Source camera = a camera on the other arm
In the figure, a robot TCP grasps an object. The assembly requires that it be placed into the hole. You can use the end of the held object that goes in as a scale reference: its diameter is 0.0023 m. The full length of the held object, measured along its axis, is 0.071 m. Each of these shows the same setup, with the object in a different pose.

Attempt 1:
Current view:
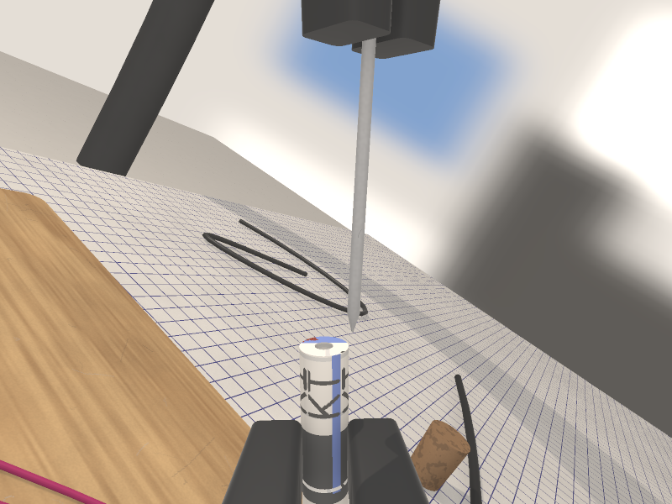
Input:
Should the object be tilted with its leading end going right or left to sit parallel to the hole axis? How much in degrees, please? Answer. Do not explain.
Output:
Right, 3°
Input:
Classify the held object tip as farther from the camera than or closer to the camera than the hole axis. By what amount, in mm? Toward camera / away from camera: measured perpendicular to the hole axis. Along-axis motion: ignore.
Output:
Farther, 6.2 mm
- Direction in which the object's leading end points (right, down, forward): [-0.05, 0.99, 0.16]

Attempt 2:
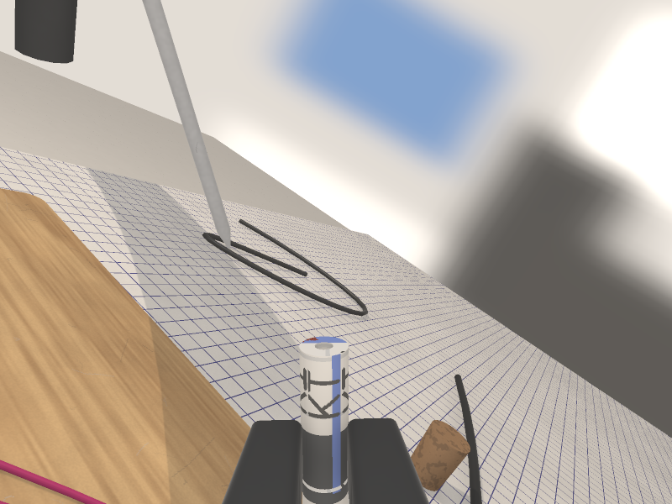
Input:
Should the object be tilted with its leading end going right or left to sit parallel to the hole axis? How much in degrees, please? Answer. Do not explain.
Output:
Left, 11°
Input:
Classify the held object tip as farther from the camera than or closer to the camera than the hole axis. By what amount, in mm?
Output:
Farther, 6.3 mm
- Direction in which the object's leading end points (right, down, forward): [0.16, 0.85, 0.49]

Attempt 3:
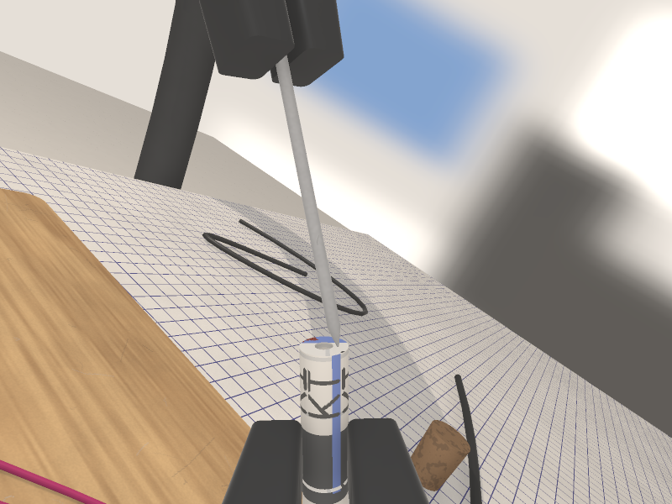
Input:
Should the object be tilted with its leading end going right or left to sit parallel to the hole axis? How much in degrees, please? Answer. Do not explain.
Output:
Left, 11°
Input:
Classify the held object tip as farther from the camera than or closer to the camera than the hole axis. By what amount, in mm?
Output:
Closer, 0.9 mm
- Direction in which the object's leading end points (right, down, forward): [0.20, 0.98, -0.07]

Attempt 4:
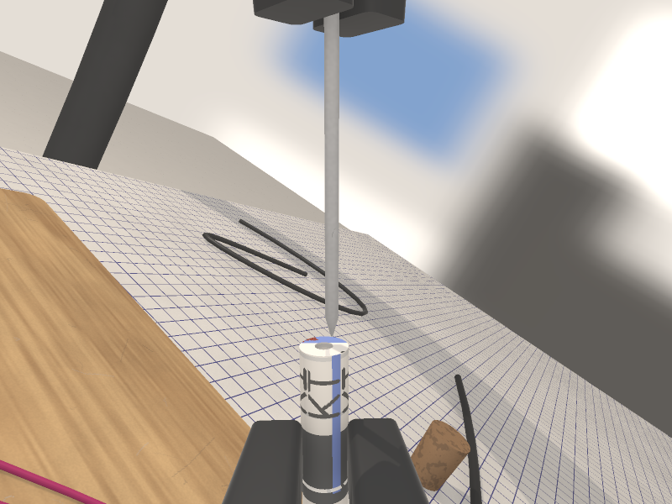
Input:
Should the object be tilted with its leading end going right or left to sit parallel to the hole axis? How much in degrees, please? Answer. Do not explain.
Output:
0°
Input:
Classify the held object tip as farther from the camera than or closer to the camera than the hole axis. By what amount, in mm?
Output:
Farther, 0.7 mm
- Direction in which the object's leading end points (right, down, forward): [0.00, 0.97, 0.23]

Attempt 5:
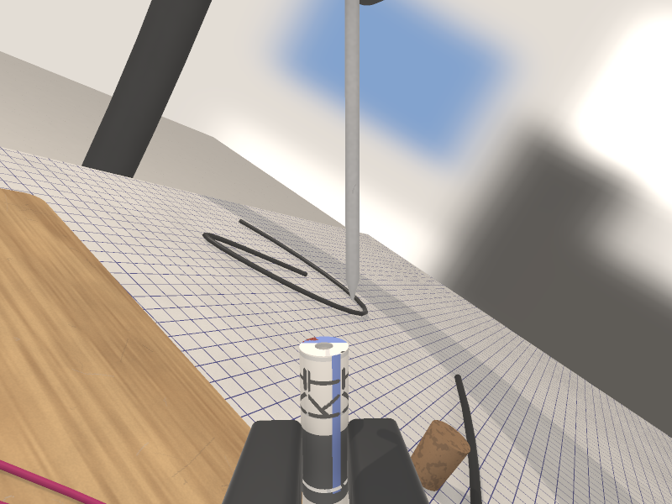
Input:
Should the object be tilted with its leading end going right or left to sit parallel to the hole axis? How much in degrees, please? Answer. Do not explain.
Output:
0°
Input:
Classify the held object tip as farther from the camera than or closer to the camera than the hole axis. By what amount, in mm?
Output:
Closer, 0.5 mm
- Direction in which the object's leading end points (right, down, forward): [0.01, 0.99, 0.13]

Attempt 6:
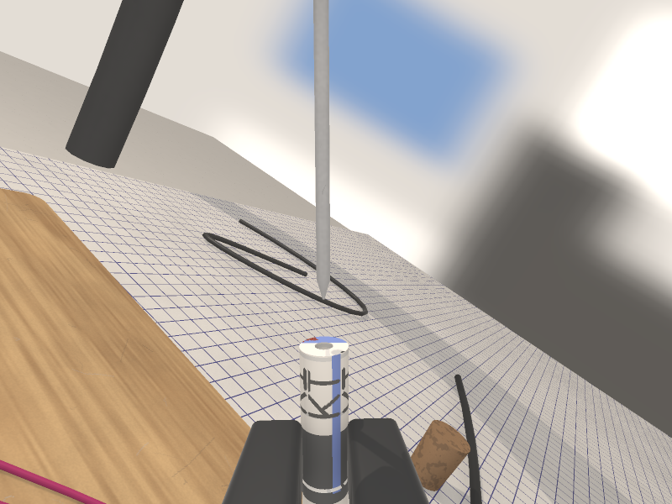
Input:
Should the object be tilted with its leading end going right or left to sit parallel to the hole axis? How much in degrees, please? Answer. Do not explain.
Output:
0°
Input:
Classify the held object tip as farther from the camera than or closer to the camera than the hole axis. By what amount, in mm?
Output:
0.0 mm
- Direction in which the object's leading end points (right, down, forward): [0.00, 0.98, 0.21]
